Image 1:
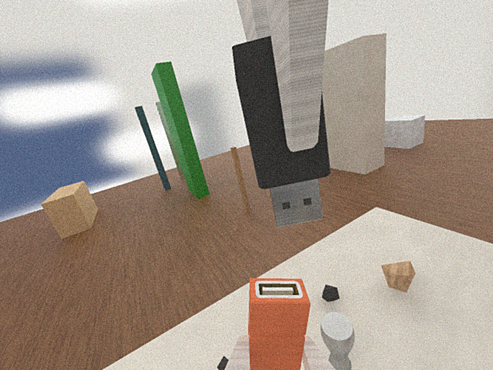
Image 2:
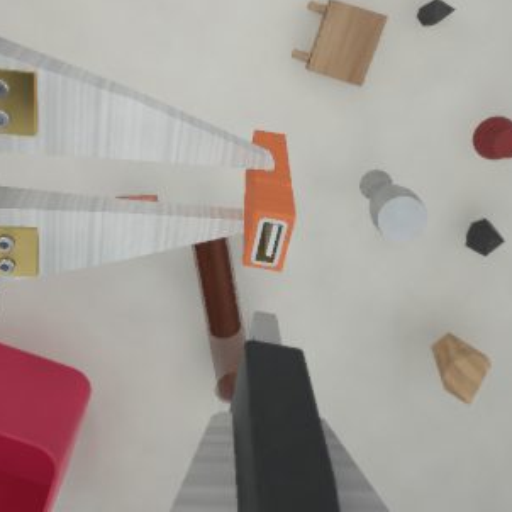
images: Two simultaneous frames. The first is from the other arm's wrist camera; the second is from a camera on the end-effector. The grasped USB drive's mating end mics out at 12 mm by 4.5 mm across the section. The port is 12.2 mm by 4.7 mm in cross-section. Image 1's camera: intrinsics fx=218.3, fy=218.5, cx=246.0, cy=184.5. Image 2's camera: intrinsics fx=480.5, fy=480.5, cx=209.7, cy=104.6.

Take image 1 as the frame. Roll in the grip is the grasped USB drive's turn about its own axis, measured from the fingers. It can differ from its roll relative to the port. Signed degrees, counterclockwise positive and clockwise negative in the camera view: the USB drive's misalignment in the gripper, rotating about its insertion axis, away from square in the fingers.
-8°
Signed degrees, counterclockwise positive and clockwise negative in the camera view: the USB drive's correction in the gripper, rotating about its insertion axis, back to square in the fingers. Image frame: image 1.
8°
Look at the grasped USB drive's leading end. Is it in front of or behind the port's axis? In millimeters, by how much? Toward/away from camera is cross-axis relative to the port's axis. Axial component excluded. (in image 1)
1.1 mm in front
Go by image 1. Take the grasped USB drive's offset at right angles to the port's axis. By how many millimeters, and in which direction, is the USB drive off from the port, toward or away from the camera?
1.1 mm toward the camera
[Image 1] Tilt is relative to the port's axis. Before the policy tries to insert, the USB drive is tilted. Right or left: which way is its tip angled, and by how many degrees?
Right, 14 degrees
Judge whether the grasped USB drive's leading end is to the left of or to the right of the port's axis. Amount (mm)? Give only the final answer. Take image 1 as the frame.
3.6 mm right
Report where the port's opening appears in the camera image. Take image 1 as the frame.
x=278, y=289
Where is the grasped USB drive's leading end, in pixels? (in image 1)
x=298, y=219
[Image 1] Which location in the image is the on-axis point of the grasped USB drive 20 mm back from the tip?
x=286, y=145
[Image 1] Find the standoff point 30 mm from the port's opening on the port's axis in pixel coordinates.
x=286, y=201
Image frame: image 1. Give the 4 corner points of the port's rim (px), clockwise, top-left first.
x=258, y=283, x=295, y=283, x=299, y=295, x=259, y=295
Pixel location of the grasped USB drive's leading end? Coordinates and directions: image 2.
x=259, y=338
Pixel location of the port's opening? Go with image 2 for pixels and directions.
x=268, y=242
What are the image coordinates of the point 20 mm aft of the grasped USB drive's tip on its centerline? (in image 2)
x=269, y=420
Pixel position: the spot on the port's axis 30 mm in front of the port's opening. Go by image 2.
x=273, y=348
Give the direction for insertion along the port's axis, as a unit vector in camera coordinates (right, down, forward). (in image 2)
[0.08, -0.40, 0.91]
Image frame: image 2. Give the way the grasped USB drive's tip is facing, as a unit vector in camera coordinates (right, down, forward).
[0.02, -0.18, 0.98]
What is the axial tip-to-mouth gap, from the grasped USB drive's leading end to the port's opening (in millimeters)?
25.6
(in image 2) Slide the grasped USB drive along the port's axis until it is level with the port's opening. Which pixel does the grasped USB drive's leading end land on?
x=258, y=251
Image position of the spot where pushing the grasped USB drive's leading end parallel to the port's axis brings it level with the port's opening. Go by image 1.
x=289, y=294
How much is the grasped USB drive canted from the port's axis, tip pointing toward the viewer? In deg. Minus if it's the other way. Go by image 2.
-13
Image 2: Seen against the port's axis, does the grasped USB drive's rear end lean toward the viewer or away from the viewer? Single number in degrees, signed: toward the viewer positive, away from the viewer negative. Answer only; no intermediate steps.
13
